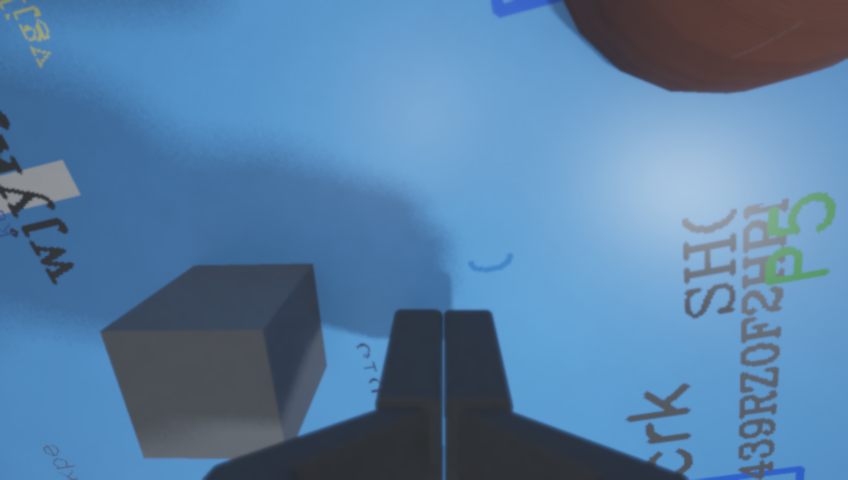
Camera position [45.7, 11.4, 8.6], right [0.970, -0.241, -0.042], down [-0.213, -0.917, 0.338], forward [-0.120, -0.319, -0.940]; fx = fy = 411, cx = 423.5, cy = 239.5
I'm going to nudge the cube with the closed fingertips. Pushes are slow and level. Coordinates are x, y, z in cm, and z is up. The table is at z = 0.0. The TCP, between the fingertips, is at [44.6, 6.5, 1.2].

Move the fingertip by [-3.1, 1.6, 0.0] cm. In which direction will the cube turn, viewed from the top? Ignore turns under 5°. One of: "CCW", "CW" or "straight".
CCW
